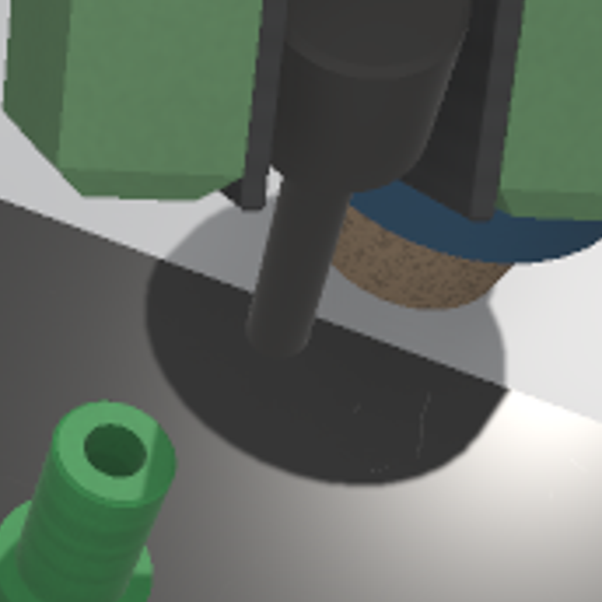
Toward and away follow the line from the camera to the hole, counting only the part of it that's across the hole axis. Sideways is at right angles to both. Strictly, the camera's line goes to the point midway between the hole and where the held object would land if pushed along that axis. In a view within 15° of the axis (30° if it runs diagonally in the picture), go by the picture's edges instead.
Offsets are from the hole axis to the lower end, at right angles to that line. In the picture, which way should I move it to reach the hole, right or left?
left
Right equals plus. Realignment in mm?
-7.7 mm
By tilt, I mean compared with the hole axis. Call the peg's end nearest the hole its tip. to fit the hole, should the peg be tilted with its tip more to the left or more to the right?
left
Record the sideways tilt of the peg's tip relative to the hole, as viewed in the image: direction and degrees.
Right, 5°
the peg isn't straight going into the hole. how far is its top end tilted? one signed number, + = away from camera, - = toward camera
-12°
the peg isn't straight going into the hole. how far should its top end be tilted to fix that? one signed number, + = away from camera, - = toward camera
+12°
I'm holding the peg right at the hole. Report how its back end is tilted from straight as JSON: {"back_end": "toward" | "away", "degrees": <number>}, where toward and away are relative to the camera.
{"back_end": "toward", "degrees": 12}
